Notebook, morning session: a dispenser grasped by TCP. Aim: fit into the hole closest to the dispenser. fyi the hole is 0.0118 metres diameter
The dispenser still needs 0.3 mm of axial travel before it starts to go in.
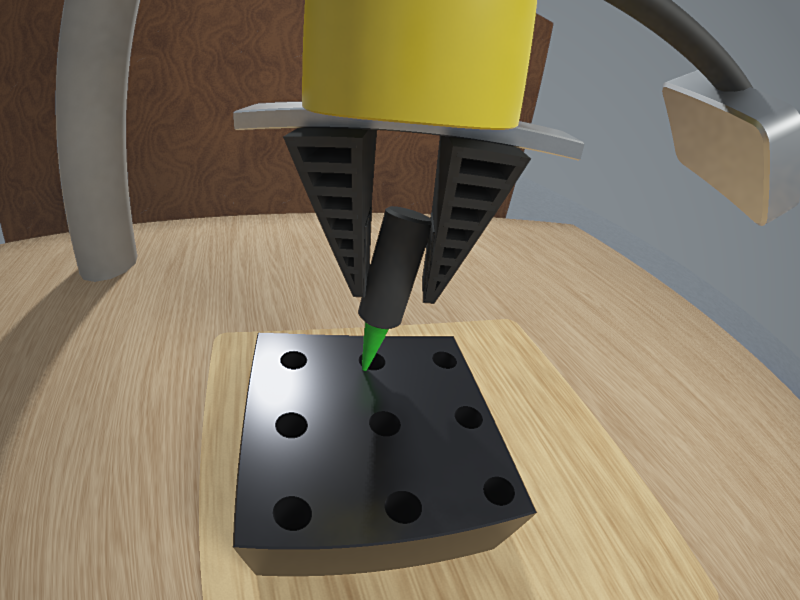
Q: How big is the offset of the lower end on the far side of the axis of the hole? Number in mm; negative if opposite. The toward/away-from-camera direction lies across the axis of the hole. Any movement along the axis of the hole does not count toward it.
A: -6.0
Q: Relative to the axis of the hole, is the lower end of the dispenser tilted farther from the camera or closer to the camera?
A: Closer
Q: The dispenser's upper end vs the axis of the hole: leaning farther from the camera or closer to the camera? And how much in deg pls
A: Farther, 7°
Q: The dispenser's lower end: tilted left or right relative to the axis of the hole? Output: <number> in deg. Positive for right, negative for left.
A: -6
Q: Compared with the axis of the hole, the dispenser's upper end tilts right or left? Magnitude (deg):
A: Right, 6°
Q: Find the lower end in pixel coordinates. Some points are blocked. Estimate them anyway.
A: (364, 368)
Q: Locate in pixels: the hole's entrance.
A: (372, 360)
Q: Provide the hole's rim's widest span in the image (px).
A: 27 px
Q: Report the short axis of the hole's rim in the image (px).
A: 18 px
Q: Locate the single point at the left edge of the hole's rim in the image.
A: (358, 358)
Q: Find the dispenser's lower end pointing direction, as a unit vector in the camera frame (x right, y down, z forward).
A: [-0.27, 0.87, 0.40]
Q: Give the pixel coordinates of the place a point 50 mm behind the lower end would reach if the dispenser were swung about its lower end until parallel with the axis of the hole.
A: (380, 262)
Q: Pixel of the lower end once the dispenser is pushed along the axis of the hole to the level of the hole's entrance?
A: (364, 369)
